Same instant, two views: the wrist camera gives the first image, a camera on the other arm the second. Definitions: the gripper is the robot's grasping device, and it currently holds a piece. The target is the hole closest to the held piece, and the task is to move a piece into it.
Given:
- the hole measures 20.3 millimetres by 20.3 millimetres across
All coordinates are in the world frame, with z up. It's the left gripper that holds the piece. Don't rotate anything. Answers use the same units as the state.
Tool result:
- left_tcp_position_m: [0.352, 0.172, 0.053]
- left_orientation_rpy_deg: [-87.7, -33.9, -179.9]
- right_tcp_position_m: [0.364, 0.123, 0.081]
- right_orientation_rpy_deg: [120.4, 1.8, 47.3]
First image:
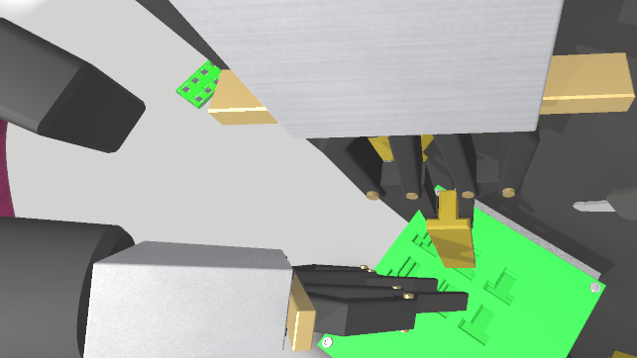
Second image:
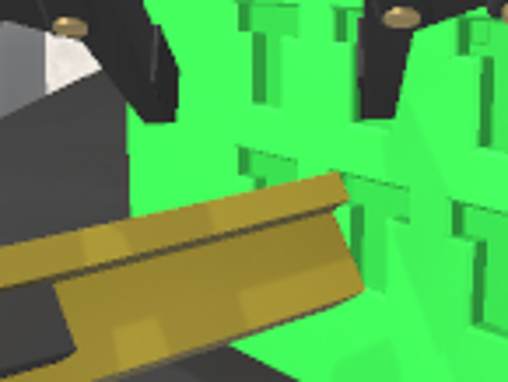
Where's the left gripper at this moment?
[0.352, 0.172, 0.053]
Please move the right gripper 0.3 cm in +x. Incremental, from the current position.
[0.003, 0.000, 0.000]
